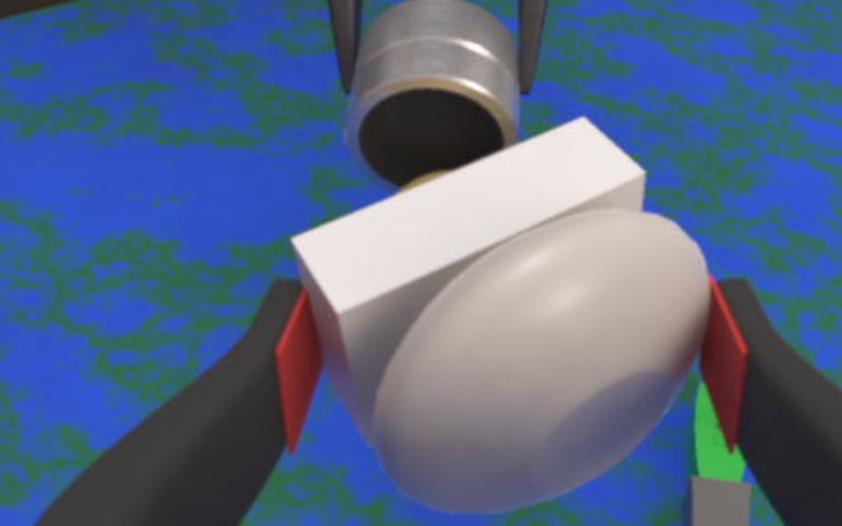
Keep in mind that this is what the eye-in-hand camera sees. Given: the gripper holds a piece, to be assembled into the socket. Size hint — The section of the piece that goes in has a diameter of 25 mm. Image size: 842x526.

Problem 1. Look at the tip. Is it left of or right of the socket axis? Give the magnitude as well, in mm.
right, 0.5 mm

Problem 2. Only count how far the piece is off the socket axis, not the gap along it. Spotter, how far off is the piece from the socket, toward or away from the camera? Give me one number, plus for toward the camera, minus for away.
-7.7 mm

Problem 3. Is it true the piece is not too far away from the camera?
No

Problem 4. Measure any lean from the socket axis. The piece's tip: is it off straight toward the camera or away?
Away, by 8°.

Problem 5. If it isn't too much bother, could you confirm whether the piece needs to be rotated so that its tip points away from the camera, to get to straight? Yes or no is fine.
No

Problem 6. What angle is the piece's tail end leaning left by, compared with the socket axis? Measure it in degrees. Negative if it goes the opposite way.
-31
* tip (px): x=427, y=221
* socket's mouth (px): x=431, y=143
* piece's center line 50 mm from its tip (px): x=597, y=426
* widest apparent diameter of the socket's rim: 146 px
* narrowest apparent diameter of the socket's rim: 105 px
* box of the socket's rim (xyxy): [358, 88, 503, 193]
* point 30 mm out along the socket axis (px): x=420, y=277
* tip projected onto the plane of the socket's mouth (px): x=431, y=174
